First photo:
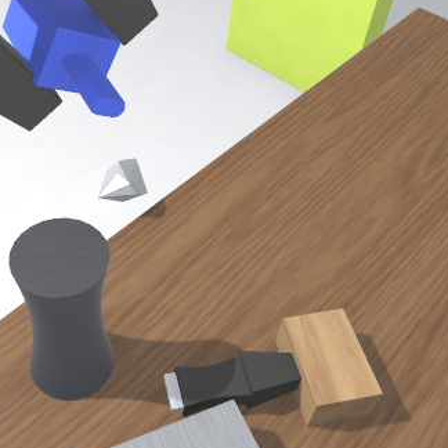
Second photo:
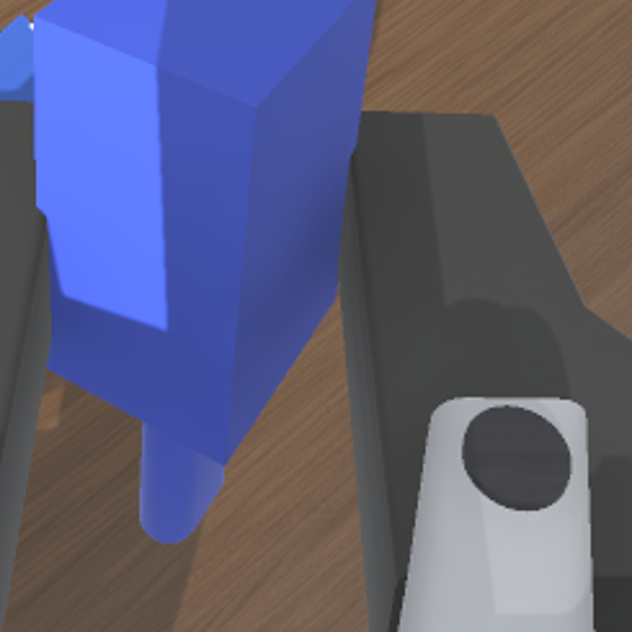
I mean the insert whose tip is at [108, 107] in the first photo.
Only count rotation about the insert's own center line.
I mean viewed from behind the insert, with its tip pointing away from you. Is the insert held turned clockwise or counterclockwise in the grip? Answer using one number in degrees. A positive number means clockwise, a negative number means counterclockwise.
29.9

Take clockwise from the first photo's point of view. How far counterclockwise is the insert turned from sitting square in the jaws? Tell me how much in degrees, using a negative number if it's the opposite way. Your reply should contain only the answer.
29.9

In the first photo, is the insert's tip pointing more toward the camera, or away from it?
toward
